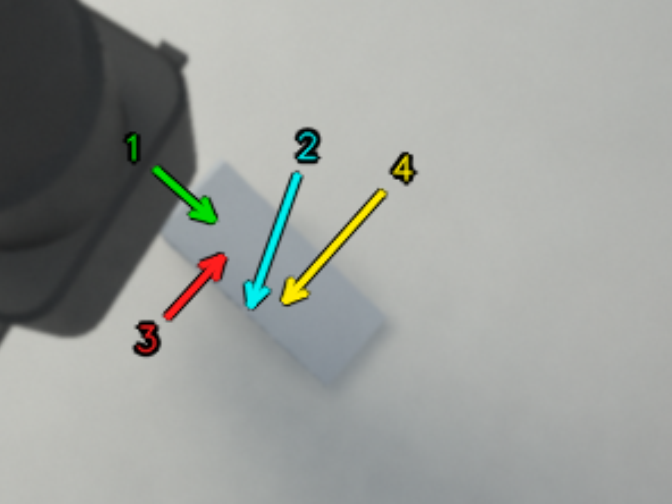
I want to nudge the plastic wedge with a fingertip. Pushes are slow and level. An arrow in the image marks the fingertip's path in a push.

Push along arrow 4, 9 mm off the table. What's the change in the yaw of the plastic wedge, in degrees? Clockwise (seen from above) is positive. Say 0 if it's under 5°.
40
